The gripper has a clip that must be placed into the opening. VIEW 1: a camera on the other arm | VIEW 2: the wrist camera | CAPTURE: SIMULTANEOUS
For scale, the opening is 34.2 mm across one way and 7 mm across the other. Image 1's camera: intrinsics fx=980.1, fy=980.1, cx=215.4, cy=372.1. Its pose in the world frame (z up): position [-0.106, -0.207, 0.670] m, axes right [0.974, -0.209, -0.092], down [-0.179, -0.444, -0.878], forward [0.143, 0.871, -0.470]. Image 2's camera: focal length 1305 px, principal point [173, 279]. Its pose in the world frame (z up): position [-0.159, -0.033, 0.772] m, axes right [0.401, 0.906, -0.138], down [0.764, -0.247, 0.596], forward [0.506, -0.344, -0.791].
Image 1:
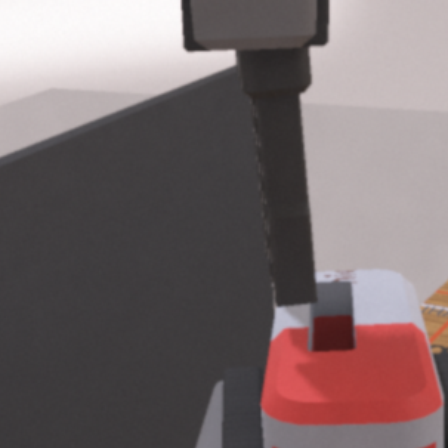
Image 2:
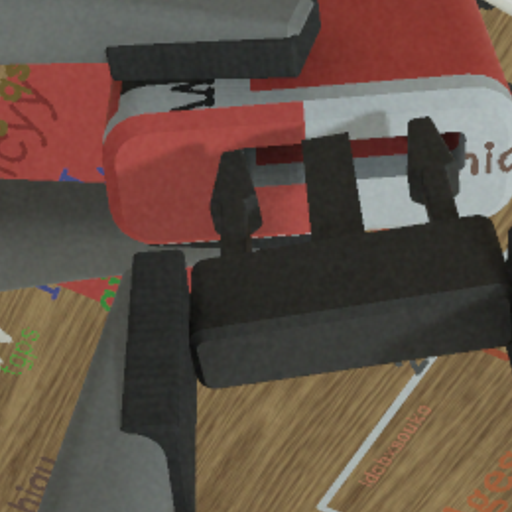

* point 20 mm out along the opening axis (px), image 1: [326, 186]
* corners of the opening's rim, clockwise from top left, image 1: [311, 282], [351, 280], [356, 350], [307, 352]
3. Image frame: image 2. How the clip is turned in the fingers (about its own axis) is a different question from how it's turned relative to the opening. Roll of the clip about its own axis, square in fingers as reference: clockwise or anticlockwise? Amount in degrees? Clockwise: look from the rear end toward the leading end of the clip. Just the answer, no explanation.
anticlockwise, 6.3°
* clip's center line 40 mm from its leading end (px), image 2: [349, 317]
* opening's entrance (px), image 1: [331, 312]
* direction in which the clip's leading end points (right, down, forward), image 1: [0.12, 0.92, 0.37]
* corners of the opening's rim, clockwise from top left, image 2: [232, 149], [466, 130], [465, 171], [236, 188]
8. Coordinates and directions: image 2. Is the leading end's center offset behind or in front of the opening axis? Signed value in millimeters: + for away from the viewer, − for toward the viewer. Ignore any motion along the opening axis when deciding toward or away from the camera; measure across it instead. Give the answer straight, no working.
-6.4
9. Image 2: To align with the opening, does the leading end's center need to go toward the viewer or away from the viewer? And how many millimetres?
away, 6.4 mm
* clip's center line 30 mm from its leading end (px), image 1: [269, 71]
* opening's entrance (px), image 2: [349, 160]
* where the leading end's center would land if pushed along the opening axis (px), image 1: [292, 321]
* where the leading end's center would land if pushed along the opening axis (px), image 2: [324, 126]
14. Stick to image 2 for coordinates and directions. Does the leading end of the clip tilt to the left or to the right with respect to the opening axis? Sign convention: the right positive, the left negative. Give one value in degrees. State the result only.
-0.1
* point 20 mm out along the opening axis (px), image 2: [361, 236]
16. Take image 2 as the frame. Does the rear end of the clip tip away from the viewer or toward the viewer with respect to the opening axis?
toward
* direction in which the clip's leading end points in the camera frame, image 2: [0.03, -0.56, 0.83]
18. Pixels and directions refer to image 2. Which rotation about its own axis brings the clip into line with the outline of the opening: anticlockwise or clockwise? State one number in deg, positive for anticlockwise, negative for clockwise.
-6.3
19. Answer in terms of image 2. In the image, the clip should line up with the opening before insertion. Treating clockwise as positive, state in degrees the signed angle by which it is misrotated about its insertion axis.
-6.3°
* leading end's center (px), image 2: [327, 152]
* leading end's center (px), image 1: [289, 275]
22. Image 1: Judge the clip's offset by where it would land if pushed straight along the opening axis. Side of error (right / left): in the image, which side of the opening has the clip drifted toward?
Left
